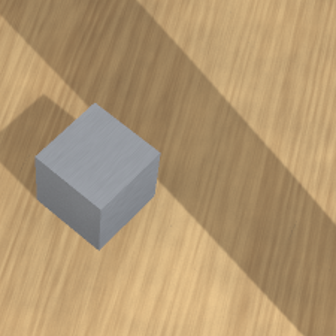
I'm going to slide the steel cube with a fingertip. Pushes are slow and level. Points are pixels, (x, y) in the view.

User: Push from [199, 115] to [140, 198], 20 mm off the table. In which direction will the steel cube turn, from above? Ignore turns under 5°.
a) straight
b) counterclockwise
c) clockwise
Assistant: c
